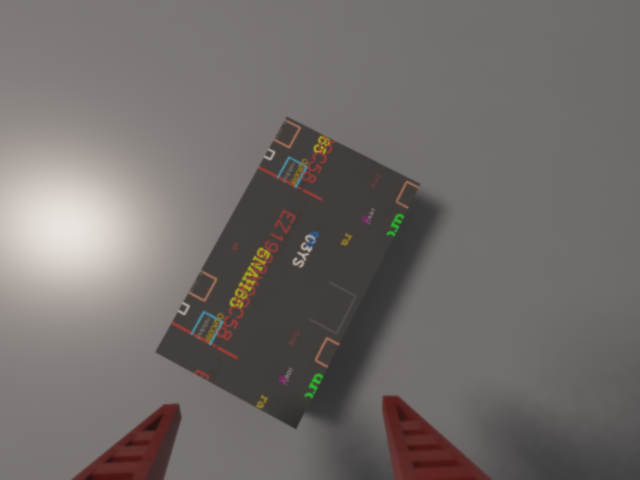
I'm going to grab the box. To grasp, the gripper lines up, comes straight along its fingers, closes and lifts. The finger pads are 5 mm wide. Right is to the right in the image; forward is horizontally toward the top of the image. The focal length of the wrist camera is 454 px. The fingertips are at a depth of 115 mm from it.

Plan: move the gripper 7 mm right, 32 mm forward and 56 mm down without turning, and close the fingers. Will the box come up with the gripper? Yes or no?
No

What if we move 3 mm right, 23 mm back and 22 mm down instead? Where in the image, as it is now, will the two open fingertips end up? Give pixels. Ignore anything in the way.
[208, 473] and [381, 466]

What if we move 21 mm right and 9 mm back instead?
[262, 447] and [465, 439]

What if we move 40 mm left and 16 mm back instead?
[14, 476] and [220, 468]

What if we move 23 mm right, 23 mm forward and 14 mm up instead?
[267, 318] and [489, 310]

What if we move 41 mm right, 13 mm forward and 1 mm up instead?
[344, 358] and [543, 351]
